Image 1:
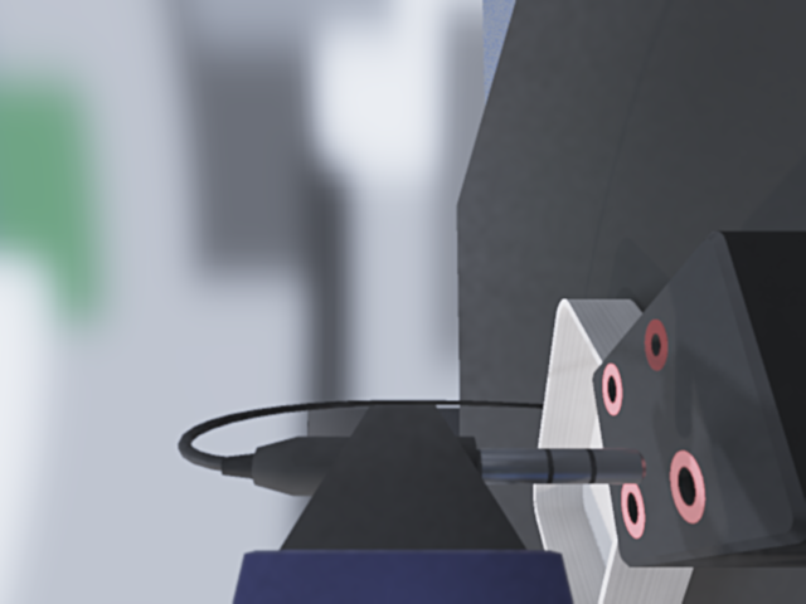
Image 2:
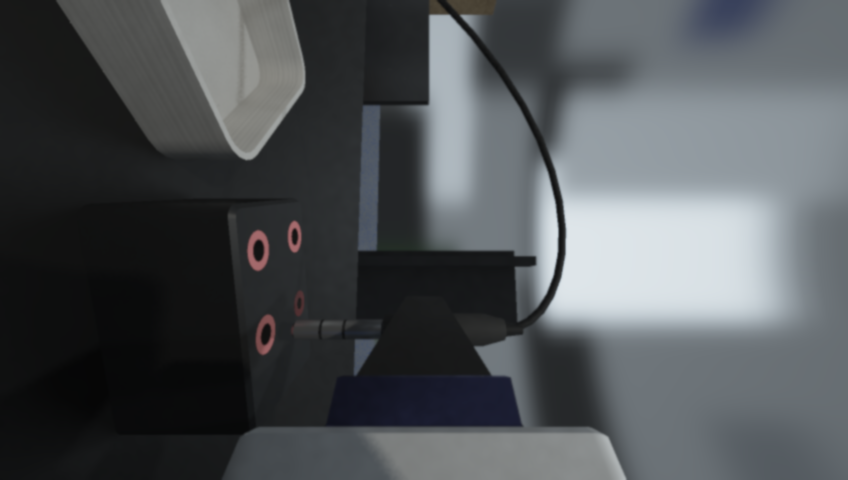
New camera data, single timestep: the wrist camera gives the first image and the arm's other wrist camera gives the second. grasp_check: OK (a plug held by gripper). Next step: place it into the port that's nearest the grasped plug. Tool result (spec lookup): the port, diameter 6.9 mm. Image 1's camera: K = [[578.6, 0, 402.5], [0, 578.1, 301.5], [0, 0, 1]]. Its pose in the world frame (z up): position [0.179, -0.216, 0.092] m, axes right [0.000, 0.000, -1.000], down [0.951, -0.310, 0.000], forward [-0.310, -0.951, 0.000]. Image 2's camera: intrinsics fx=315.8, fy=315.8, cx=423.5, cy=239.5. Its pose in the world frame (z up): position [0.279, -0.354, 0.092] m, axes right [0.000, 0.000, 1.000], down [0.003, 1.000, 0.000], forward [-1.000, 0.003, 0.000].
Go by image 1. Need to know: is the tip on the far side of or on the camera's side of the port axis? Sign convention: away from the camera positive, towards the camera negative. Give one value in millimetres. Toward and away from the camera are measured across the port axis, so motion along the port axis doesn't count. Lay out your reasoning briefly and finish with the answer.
Image 1: tip at (640,466), port at (686,486)
Image 2: tip at (294,329), port at (266,334)
Let g be the gap along the axis, d the offset away from image 1's camera, and s the offset downward in image 1
s ≈ -3.5 mm
In image 1 it looks 7.1 mm out along the axis: 0.91 g + 0.42 d + 0.01 s = 7.1
In image 2 it looks -1.5 mm across the axis (down is positive): -0.96 d + 0.27 s = -1.5
Solving: g = 7.6 mm, d = 0.6 mm
Final answer: 0.6

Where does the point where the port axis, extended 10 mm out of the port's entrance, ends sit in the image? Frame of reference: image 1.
(630,486)

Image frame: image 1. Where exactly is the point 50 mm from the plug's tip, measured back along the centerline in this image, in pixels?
(363,466)

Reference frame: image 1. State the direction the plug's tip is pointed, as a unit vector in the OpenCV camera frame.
[1.00, 0.00, 0.00]

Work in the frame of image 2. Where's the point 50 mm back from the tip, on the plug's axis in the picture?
(445,329)

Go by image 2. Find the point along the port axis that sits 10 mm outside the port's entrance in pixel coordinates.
(297,334)

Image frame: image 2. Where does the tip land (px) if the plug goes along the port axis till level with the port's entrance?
(271,329)

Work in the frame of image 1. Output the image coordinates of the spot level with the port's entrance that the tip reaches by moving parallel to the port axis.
(682,466)

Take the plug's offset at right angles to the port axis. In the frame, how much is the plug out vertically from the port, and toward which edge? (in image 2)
1.4 mm, toward the top edge
